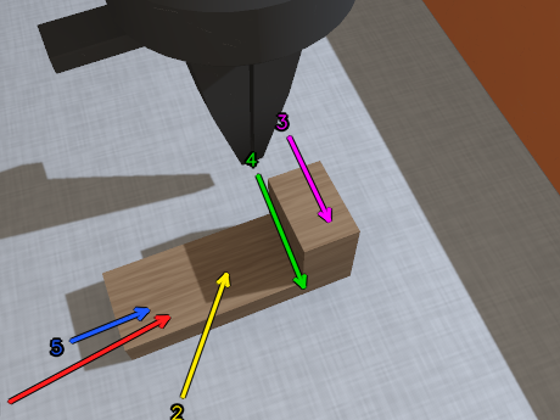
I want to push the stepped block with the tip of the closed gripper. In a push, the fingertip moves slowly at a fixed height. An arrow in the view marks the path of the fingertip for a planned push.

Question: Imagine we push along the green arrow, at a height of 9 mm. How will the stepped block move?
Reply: It slides, and turns clockwise by about 40° (seen from above).
